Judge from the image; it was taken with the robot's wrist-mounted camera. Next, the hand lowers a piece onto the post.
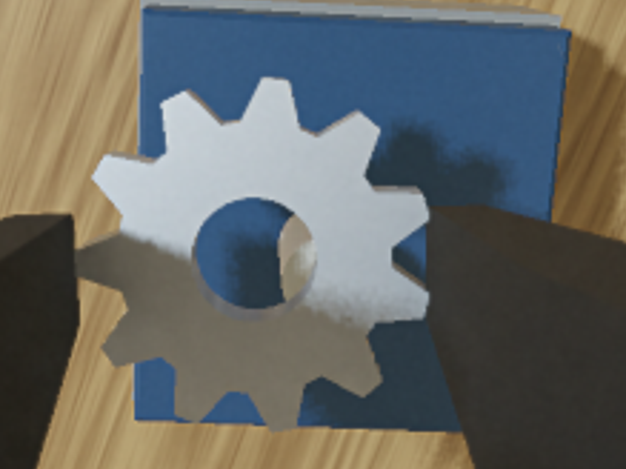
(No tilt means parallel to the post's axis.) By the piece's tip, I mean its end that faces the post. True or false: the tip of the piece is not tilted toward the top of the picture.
True
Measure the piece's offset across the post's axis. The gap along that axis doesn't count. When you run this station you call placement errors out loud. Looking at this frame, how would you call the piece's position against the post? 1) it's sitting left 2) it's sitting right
1
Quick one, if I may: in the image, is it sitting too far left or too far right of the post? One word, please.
left
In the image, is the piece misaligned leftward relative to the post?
Yes
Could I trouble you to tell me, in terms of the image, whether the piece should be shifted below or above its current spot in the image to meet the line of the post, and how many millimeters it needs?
Below, 10 mm
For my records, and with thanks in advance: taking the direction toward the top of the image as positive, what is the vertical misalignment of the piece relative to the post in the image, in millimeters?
+10 mm
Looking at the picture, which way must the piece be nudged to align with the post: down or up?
Down
